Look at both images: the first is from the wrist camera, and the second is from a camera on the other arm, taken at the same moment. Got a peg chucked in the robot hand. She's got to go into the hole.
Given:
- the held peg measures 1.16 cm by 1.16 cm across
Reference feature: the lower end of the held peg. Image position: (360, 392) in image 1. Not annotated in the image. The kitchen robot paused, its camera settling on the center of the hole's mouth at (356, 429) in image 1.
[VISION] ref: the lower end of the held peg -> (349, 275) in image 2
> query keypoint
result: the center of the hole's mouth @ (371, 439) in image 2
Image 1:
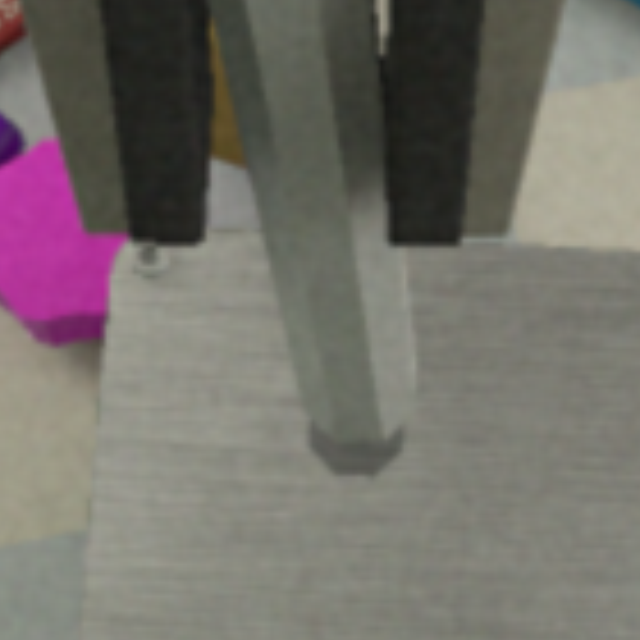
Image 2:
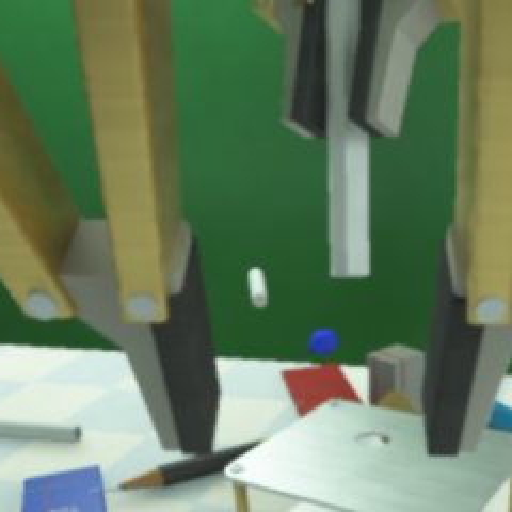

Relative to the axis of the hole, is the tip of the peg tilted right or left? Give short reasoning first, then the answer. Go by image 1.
Tip at (360, 392)
50 mm back along its center line: (310, 94)
If it were straight, that would be at (373, 229)
The difference has a component of 62.7 px left
At about 12.97 px/mm, that's 62.7 / 12.97 = 4.8 mm
Its tail end leans asin(4.8 / 50) = 6° that way, so its tip points right
Answer: right

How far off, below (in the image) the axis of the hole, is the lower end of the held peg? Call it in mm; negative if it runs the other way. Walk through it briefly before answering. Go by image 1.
Tip at (360, 392), hole at (356, 429)
Gap along the axis ≈ 64.0 mm
Pushed straight in, it lands at (352, 507)
Its miss has a component of 77.9 px toward the bottom of the picture
Scale that way ≈ 7.04 px/mm
Offset = 77.9 / 7.04 = 11.1 mm
Answer: 11.1

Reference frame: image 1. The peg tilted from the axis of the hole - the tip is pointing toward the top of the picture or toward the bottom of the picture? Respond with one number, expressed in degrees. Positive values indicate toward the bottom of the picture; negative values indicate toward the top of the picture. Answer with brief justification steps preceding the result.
Tip at (360, 392)
50 mm back along its center line: (310, 94)
If it were straight, that would be at (373, 229)
The difference has a component of 142.7 px toward the top of the picture
At about 12.12 px/mm, that's 142.7 / 12.12 = 11.8 mm
Its tail end leans asin(11.8 / 50) = 14° that way, so its tip points toward the bottom of the picture
Answer: 14
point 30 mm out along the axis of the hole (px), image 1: (360, 374)
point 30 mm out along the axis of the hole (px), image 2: (369, 364)
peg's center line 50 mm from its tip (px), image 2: (347, 106)
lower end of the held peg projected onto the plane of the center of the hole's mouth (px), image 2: (356, 451)

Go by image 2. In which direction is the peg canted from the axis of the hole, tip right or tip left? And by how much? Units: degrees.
left, 1°
